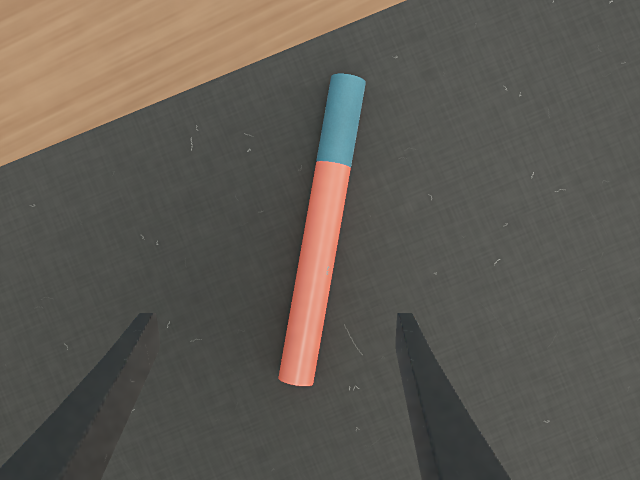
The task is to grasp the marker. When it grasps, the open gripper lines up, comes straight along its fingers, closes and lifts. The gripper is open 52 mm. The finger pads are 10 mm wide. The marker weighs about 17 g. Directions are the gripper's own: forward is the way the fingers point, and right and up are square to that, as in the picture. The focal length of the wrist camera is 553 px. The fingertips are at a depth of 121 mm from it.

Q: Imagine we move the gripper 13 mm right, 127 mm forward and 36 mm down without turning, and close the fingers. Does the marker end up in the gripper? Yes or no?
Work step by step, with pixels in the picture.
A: Open fingertips: [271, 243] and [386, 243]
Their height above the table: 10 mm
Way in: clear.
The fingers overlap it by 9 mm from their tips.
Width at the pads: 16 mm
Once gripped, the pads press on it about 15° from head-on.
Weight: about 17 g
Center of mass: [322, 228]
The pads can hold that.
Answer: Yes
